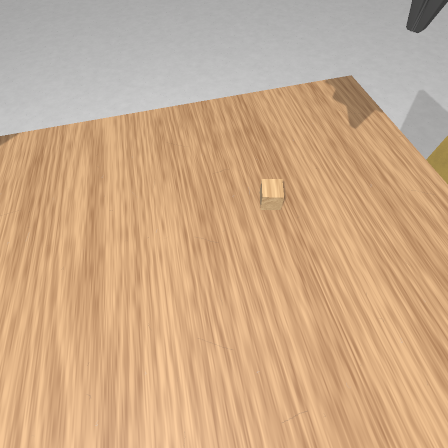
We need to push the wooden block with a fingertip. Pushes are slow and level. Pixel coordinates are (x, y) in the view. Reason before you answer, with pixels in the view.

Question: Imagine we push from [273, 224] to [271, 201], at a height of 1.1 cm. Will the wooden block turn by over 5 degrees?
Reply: Center of mass: [271, 194]
The line of the push goes through the center of mass.
That leaves almost no lever to turn it.
Answer: No
